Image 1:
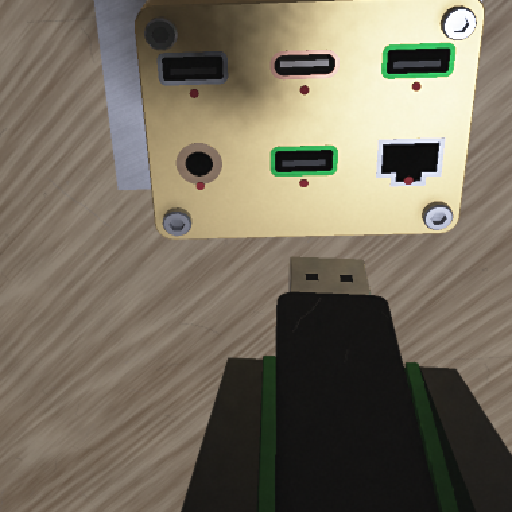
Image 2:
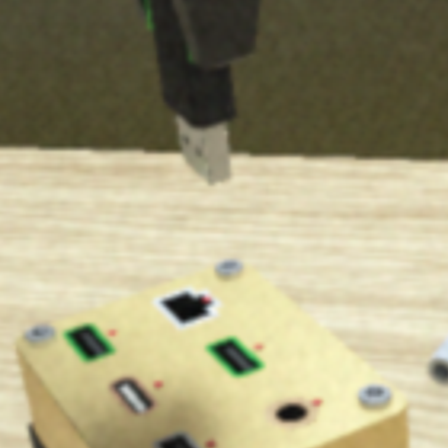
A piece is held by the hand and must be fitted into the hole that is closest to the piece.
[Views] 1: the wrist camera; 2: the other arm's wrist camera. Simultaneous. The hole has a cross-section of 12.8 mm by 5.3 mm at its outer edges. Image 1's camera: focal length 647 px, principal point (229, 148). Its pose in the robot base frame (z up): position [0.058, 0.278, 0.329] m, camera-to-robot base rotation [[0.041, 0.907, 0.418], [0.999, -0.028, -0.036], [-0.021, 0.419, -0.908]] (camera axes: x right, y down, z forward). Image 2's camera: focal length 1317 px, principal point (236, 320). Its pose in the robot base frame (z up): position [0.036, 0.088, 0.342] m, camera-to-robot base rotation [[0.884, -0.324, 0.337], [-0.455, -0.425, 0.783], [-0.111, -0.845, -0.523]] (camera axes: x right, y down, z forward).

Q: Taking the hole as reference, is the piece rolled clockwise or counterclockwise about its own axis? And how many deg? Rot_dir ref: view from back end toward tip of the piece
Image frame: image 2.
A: clockwise, 2 deg
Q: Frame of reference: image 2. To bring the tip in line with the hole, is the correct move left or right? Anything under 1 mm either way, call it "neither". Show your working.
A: Tip at (207, 170), hole at (234, 356)
Gap along the axis ≈ 41.0 mm
Pushed straight in, it lands at (232, 356)
Its miss has a component of 1.7 px left
Scale that way ≈ 5.04 px/mm
Offset = 1.7 / 5.04 = 0.3 mm
So: neither
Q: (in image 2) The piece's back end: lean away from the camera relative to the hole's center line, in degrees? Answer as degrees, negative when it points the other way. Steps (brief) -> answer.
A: If it were straight, the piece would be seen about 65° from end-on
It's seen about 62° from end-on
Its back end leans 65 - 62 = 3° closer to the camera, so its tip points farther from the camera
So: -3
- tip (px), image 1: (325, 268)
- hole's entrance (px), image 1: (303, 161)
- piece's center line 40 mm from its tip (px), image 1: (349, 481)
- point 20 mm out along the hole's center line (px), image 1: (312, 206)
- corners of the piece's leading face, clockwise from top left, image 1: (289, 255), (364, 258), (361, 281), (288, 278)
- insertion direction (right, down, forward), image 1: [0.02, -0.42, 0.91]
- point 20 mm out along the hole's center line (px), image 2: (222, 269)
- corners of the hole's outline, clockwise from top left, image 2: (208, 347), (231, 338), (261, 366), (237, 376)
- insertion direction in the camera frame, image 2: [0.11, 0.85, 0.52]
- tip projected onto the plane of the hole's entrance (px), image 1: (304, 159)
